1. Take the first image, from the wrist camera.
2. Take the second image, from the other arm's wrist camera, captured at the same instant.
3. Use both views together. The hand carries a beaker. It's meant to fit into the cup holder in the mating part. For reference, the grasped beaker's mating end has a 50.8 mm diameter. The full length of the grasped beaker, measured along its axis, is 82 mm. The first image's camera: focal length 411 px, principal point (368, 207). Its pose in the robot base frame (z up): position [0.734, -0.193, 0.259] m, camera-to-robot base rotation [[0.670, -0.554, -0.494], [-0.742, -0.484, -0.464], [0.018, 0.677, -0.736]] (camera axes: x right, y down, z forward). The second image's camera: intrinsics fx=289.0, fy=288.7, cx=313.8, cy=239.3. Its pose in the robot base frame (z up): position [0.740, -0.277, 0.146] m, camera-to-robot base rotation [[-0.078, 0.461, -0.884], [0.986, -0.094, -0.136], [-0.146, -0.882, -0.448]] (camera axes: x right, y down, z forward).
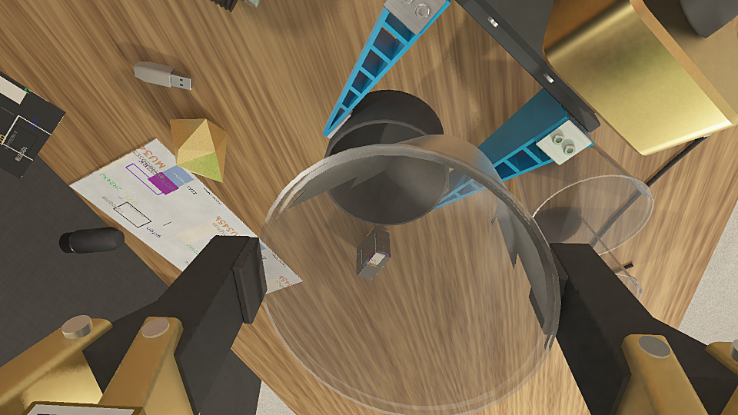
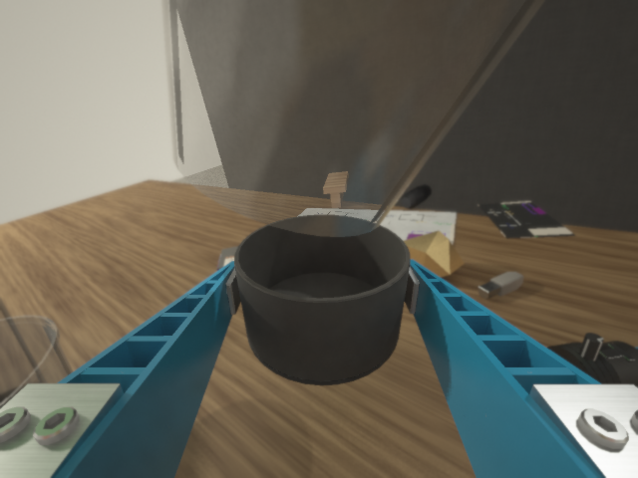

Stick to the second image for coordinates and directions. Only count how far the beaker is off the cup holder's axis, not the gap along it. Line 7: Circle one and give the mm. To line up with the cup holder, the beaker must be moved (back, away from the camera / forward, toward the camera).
Back, away from the camera, 26.9 mm
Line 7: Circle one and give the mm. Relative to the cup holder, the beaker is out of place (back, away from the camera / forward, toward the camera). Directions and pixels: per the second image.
Forward, toward the camera, 26.9 mm
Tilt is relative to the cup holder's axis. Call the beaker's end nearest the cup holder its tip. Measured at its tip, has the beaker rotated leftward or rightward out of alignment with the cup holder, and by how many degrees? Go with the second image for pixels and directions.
Leftward, 20.1°
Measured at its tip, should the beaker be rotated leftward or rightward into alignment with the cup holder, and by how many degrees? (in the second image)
Rightward, 20.1°
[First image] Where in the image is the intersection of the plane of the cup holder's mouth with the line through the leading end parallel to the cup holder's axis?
(433, 152)
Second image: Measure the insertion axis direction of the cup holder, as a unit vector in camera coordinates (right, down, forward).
[0.02, 0.89, 0.46]
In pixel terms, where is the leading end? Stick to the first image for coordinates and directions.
(437, 194)
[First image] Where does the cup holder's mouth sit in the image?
(384, 178)
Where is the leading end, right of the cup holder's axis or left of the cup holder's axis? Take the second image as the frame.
Left
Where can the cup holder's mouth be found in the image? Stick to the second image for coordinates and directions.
(321, 246)
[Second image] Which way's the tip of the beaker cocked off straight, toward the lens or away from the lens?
Away
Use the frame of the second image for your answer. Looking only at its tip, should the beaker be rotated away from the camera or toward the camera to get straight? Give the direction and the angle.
Toward the camera, 7.3°
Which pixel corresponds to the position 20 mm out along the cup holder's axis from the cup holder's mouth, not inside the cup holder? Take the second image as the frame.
(320, 196)
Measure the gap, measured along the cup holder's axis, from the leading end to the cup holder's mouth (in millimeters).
35.2 mm
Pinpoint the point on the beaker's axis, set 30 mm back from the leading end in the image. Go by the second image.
(332, 29)
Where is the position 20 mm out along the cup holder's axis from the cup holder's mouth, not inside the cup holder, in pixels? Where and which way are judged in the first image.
(382, 201)
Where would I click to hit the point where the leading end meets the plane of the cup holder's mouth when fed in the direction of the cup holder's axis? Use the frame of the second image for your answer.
(295, 290)
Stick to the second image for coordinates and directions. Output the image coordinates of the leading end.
(288, 173)
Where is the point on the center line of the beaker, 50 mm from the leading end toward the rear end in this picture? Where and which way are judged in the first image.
(416, 243)
